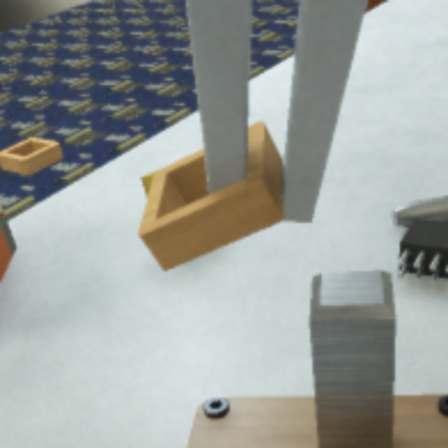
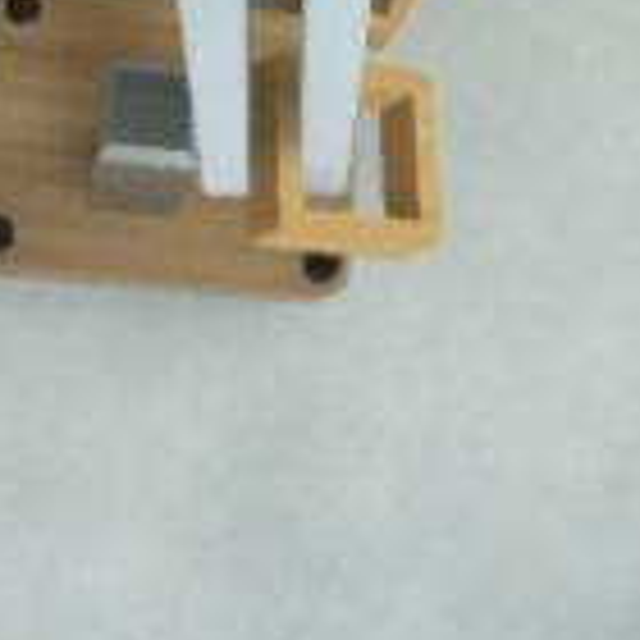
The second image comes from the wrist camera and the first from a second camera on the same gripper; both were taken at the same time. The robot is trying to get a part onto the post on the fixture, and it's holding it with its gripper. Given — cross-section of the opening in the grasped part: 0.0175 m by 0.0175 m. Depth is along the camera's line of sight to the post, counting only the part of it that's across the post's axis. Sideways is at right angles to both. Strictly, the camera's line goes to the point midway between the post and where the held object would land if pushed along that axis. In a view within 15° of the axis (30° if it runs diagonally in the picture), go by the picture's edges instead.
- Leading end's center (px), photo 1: [224, 212]
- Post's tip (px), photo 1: [351, 287]
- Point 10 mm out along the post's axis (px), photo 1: [350, 238]
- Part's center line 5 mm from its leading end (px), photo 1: [211, 191]
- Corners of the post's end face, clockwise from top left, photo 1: [321, 272], [381, 270], [384, 303], [320, 305]
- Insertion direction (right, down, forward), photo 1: [0.13, 0.78, 0.62]
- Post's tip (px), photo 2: [153, 110]
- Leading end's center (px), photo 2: [326, 165]
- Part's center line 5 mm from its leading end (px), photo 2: [346, 155]
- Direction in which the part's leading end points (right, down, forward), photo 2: [-0.48, 0.27, 0.83]
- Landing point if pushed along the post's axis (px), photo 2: [309, 183]
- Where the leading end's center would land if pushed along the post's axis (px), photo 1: [233, 269]
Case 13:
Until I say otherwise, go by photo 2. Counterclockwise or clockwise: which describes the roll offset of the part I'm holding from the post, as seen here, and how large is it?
Counterclockwise, 4°.
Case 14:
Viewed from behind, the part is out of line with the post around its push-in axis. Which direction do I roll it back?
Clockwise
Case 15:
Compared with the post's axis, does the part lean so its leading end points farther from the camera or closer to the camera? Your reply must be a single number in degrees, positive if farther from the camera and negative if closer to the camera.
-13
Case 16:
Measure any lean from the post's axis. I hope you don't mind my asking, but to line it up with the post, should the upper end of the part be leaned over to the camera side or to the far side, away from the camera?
Camera side
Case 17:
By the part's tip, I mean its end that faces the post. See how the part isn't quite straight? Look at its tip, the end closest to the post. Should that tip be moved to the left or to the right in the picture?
Right
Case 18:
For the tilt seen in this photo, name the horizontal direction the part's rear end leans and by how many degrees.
Right, 15°
